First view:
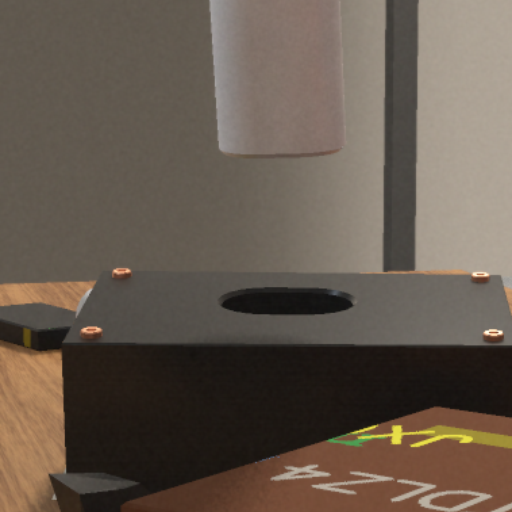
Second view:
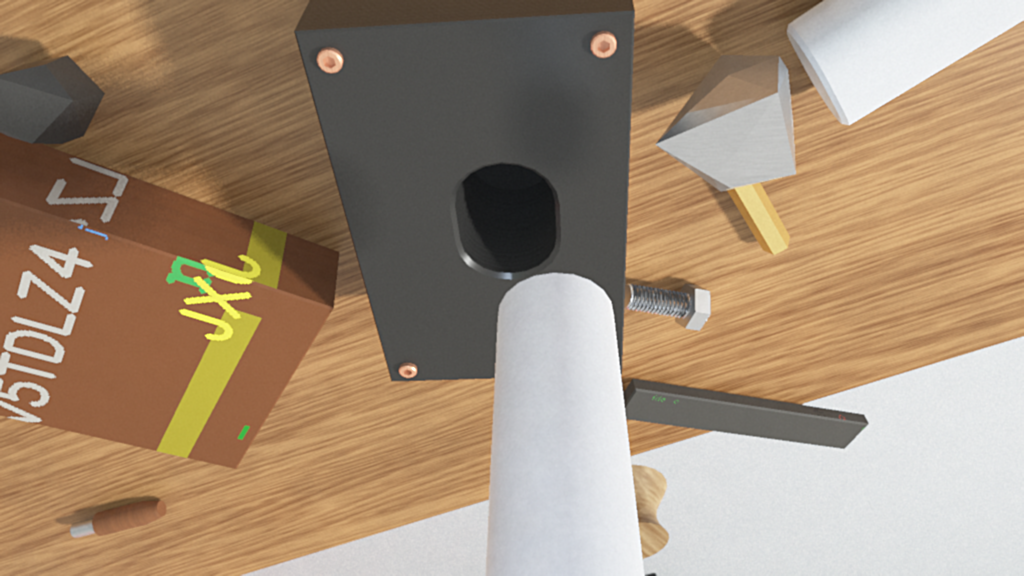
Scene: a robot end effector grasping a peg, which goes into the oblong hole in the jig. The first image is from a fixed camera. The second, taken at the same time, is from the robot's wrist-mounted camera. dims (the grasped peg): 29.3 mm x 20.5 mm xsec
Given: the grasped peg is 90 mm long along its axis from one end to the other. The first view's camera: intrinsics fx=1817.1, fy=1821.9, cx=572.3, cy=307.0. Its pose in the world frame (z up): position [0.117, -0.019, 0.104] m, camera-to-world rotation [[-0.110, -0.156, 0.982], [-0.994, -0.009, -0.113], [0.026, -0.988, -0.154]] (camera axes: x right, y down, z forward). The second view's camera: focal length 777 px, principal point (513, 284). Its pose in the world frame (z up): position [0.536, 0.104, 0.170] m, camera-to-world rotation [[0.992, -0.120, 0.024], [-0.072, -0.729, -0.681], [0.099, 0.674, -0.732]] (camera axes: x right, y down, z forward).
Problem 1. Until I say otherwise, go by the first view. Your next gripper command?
Swing the peg's back end 3° right, pivoting on its tip. Shift the peg 1 mm right and 10 mm toward the camera. Then slide it straight in.

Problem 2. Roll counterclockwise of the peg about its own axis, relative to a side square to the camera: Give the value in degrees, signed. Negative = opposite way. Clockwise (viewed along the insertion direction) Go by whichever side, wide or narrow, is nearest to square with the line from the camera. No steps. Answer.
-4
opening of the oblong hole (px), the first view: (287, 300)
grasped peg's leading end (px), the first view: (283, 150)
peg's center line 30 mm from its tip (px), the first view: (276, 20)
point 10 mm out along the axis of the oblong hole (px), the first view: (287, 258)
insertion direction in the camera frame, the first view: [-0.04, 0.96, 0.27]
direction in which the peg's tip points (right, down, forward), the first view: [0.01, 0.96, 0.27]
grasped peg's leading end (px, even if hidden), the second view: (555, 331)
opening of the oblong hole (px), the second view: (506, 224)
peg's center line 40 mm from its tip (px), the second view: (562, 524)
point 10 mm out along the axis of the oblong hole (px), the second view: (505, 254)
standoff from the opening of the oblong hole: 33 mm
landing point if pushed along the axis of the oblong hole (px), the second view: (552, 217)
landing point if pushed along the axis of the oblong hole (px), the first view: (283, 289)

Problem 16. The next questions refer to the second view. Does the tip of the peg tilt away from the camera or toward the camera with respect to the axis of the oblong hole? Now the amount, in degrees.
away, 3°

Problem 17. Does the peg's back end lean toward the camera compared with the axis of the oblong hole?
yes
